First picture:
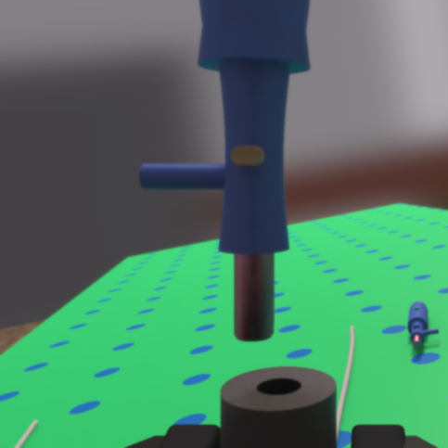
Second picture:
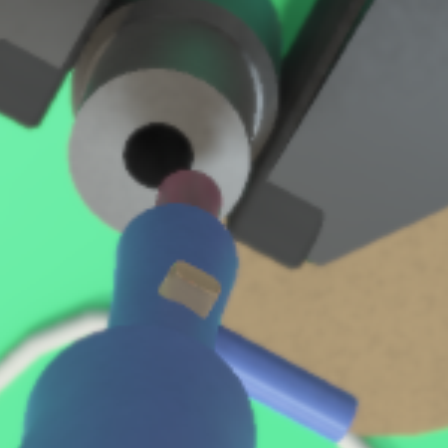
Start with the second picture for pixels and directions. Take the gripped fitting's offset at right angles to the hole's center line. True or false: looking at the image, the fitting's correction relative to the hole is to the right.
False
